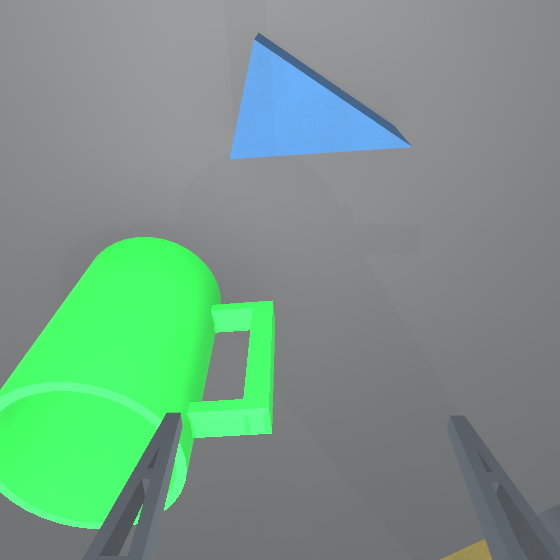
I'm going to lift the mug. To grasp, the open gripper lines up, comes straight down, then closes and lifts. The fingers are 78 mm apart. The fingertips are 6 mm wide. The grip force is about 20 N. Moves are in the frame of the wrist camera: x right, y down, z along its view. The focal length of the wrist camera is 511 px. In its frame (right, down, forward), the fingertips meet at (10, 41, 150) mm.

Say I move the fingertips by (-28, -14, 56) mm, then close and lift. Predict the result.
It's held firmly, and lifts cleanly.

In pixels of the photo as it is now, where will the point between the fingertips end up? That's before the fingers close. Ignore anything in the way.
(235, 348)

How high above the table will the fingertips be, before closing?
54 mm

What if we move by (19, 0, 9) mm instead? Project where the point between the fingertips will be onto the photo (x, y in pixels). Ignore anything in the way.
(374, 413)

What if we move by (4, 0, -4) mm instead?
(328, 424)

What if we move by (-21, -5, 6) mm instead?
(246, 397)

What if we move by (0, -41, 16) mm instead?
(311, 281)

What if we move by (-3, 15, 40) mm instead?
(298, 432)

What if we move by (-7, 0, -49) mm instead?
(294, 490)

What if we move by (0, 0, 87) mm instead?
(302, 369)
